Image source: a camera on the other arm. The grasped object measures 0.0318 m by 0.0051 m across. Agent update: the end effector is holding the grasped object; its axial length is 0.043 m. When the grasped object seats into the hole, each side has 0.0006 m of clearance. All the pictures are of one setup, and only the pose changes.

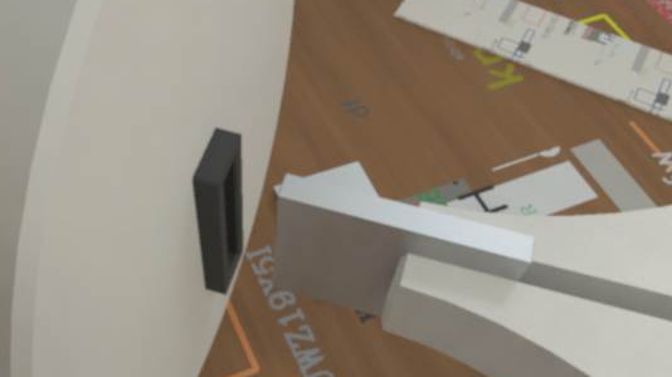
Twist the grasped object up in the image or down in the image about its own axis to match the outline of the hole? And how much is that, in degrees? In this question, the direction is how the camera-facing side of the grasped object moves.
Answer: 0°
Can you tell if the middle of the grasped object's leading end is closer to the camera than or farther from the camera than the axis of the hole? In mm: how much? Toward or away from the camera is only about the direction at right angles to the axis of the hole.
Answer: 0 mm
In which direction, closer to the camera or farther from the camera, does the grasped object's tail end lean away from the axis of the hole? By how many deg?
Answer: 0°
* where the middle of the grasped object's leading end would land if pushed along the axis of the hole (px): (232, 222)
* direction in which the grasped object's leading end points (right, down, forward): [-0.95, -0.27, 0.14]

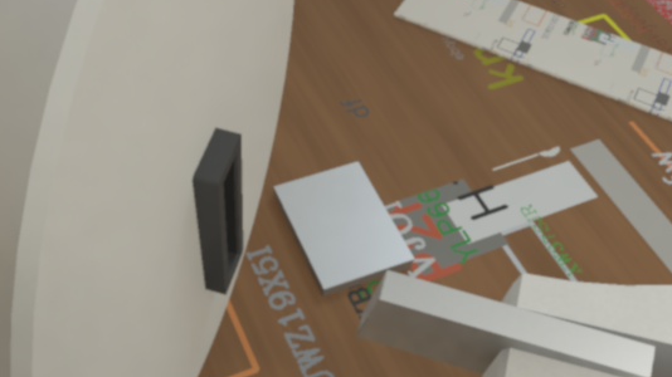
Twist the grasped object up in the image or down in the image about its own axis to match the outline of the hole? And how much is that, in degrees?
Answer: 14° up
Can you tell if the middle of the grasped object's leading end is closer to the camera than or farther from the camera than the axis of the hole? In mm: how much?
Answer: 4 mm closer
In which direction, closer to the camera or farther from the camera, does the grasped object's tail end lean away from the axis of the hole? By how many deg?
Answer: 2° farther
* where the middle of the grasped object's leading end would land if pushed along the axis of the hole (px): (217, 264)
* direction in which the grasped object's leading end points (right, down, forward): [-0.95, -0.28, 0.10]

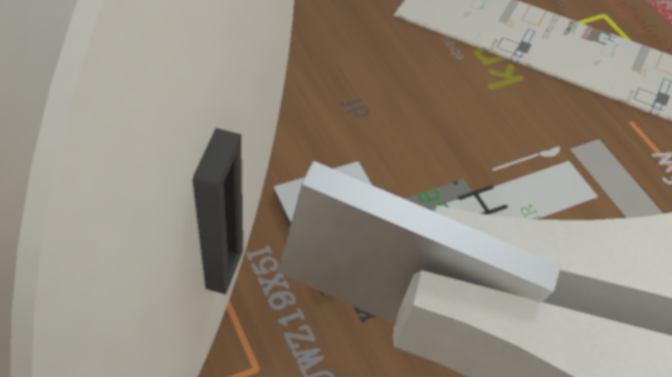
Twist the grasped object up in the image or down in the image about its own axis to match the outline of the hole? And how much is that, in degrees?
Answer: 1° up
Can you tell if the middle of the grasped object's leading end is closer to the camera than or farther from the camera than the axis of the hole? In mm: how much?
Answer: 5 mm closer
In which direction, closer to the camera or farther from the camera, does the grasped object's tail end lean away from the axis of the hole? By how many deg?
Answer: 2° farther
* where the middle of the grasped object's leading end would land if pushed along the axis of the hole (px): (231, 205)
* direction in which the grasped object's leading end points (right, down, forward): [-0.91, -0.41, 0.10]

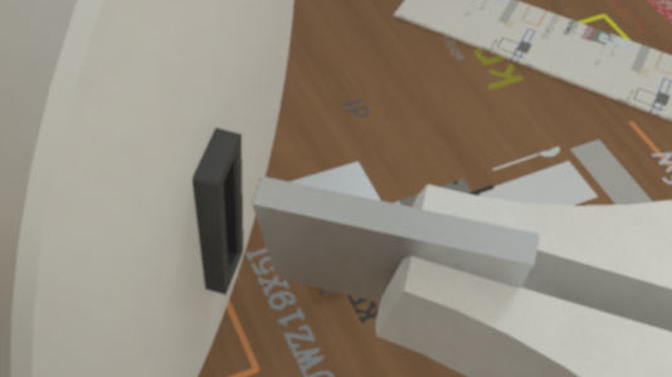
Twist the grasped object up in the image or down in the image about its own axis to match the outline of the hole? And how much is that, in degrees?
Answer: 11° up
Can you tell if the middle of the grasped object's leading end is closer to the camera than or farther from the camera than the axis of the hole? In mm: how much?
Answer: 8 mm closer
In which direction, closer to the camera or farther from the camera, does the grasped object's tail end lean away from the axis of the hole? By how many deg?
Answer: 6° closer
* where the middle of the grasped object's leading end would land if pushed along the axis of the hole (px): (223, 220)
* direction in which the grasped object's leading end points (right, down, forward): [-0.94, -0.23, 0.24]

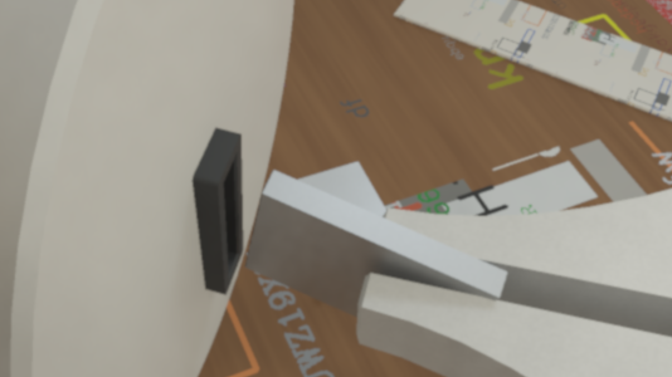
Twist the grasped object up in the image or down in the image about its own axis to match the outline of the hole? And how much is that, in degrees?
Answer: 5° up
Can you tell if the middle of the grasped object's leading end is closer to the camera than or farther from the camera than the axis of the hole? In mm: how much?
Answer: 2 mm closer
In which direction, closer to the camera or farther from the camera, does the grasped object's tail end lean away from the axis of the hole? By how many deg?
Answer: 4° farther
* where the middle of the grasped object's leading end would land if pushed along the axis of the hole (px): (232, 216)
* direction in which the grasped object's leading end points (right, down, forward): [-0.91, -0.41, 0.06]

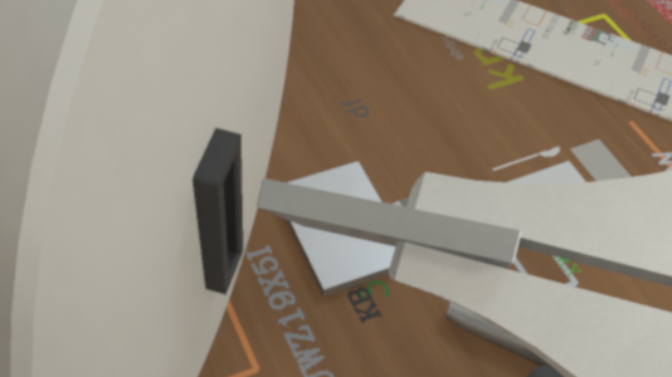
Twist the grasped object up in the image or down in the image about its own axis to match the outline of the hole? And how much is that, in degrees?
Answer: 32° up
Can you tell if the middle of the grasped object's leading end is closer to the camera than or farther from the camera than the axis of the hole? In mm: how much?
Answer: 2 mm farther
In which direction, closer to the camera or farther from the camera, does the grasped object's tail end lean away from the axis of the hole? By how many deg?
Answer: 10° closer
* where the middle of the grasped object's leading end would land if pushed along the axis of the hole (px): (242, 193)
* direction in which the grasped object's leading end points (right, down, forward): [-0.92, -0.23, 0.31]

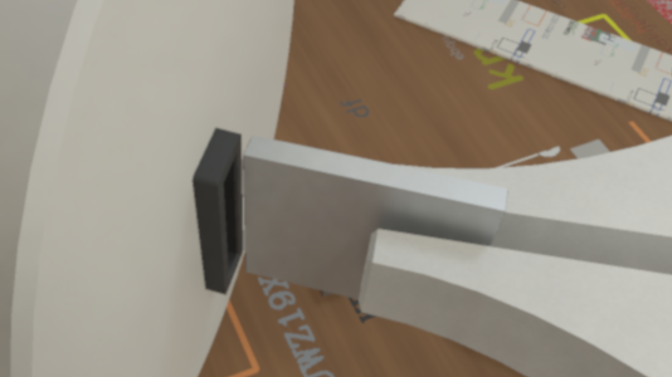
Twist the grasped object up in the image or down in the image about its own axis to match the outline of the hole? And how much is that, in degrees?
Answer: 7° down
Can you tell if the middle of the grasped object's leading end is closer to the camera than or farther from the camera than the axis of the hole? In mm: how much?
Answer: 4 mm closer
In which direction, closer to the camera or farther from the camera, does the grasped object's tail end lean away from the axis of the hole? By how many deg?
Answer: 2° closer
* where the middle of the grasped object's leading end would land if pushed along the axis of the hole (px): (232, 205)
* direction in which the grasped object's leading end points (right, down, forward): [-0.95, -0.24, 0.18]

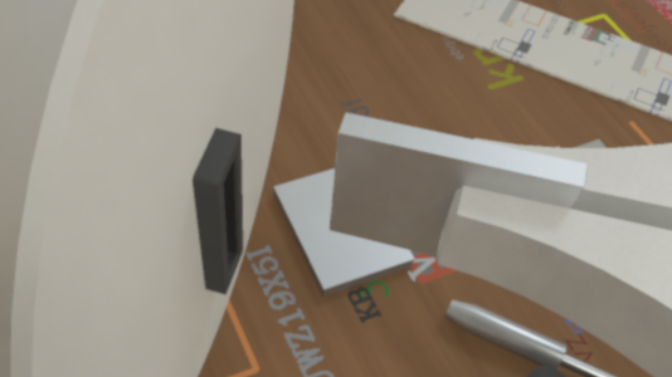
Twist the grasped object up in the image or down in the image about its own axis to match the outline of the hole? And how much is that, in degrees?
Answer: 1° up
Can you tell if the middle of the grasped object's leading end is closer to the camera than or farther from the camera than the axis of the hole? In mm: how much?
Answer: 10 mm farther
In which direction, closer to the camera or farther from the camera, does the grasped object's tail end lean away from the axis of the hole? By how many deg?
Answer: 2° closer
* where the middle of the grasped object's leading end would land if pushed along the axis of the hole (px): (259, 157)
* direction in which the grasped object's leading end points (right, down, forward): [-0.95, -0.25, 0.19]
